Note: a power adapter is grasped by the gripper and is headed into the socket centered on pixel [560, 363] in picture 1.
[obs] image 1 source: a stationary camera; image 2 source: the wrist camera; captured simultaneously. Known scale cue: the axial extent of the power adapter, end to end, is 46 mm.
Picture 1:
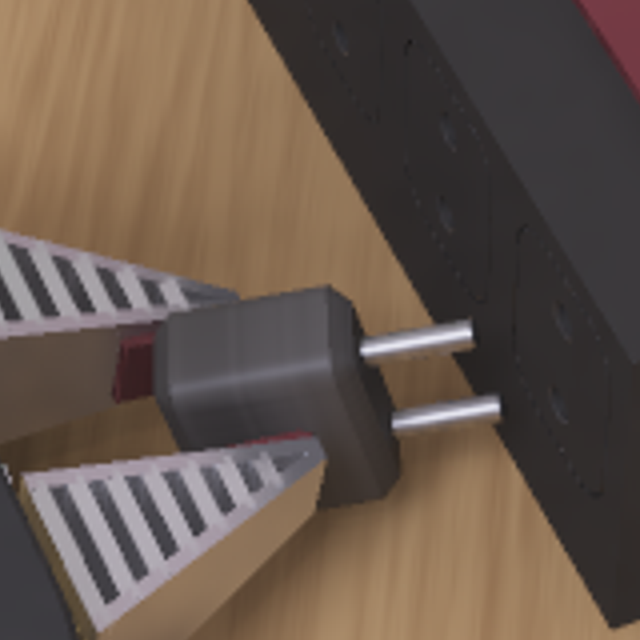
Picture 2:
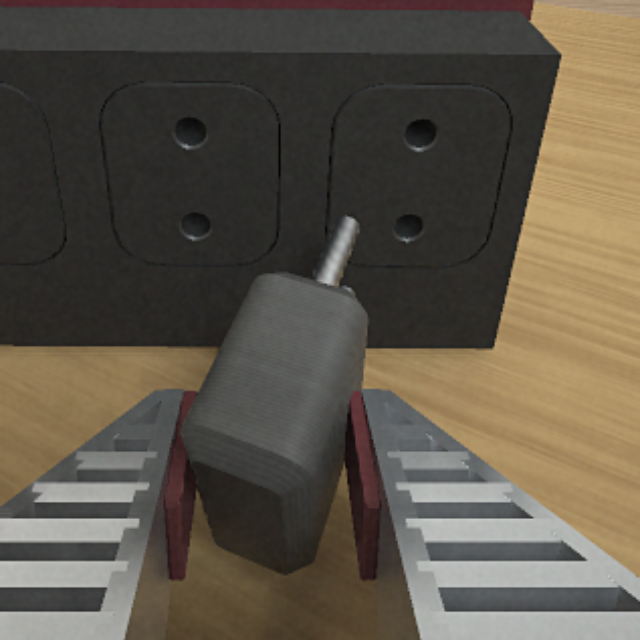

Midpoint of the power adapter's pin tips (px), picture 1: (490, 370)
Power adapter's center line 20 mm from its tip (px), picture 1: (355, 393)
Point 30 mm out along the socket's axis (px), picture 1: (365, 432)
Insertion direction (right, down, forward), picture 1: [0.91, -0.30, 0.28]
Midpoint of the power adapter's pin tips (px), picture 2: (346, 258)
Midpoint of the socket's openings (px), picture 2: (414, 183)
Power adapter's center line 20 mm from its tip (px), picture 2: (309, 354)
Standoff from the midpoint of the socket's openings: 5 mm
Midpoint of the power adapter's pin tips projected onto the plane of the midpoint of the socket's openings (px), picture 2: (344, 241)
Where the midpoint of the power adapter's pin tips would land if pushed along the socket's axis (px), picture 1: (522, 358)
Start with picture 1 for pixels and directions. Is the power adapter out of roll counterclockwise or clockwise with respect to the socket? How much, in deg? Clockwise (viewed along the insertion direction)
Counterclockwise, 1°
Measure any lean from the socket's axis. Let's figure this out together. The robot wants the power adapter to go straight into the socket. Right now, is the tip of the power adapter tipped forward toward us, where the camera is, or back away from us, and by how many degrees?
Forward toward us, 24 degrees.
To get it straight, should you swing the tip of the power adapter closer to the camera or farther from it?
farther
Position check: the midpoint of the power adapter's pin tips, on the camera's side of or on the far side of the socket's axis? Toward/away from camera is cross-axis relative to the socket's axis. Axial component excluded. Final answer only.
Far side
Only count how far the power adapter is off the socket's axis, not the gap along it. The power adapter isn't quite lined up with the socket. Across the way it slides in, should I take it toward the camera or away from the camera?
toward
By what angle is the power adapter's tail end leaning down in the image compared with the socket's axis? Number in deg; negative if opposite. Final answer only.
-10
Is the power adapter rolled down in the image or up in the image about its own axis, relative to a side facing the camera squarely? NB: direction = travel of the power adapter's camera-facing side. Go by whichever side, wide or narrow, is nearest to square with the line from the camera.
Up
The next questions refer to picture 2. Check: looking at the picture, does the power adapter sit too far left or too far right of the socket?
Too far left
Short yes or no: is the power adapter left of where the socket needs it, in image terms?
Yes
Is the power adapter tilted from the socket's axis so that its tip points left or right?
Right
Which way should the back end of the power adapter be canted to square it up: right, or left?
It should be canted right.
